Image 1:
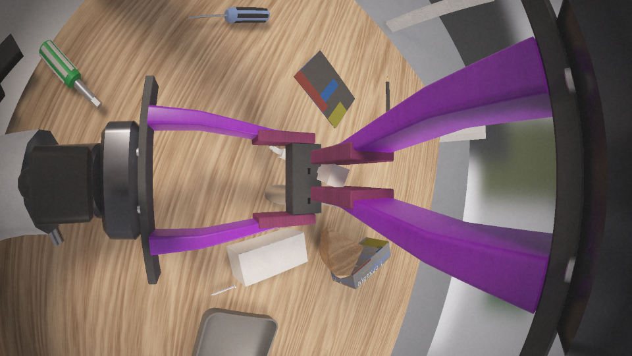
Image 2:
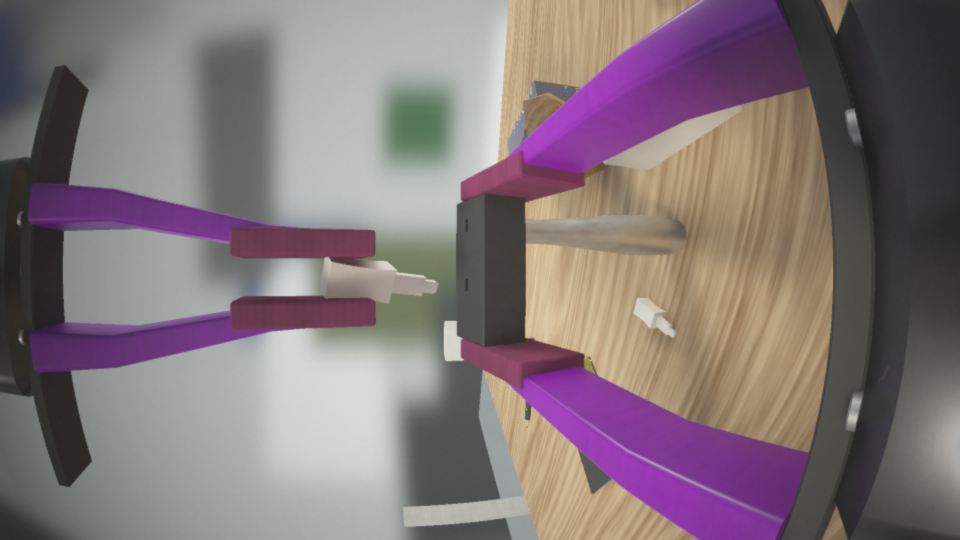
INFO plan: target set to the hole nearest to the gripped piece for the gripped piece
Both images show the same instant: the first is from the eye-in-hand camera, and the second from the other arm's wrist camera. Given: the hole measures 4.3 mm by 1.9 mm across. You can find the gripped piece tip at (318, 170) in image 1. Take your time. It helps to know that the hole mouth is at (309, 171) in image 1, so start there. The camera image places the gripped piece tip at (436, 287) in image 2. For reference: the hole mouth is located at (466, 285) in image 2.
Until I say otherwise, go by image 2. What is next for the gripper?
Tilt the gripped piece's tail end 6 deg down in the image and 10 deg away from the camera, pivoting on its tip. Turn it 18 deg counterclockwise, as seen from its tail end. Move the gripped piece 2.6 mm toward the camera. Then push it straight in.
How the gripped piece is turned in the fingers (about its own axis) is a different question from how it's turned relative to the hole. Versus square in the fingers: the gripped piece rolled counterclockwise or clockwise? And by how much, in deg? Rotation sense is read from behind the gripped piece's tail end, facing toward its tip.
Hard to tell from this view: somewhere between 50 deg clockwise and 11 deg clockwise. A closer look or another angle would help.
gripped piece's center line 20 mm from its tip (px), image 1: (327, 173)
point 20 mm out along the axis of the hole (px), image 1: (321, 170)
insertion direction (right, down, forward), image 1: [-0.41, -0.01, 0.91]
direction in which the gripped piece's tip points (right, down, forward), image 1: [-0.25, -0.12, 0.96]
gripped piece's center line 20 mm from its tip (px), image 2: (381, 281)
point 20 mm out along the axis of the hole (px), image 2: (409, 286)
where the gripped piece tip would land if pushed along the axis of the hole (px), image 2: (463, 286)
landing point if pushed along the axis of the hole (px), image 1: (312, 170)
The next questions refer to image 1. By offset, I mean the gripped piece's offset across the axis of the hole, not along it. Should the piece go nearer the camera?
Yes
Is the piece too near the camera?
No
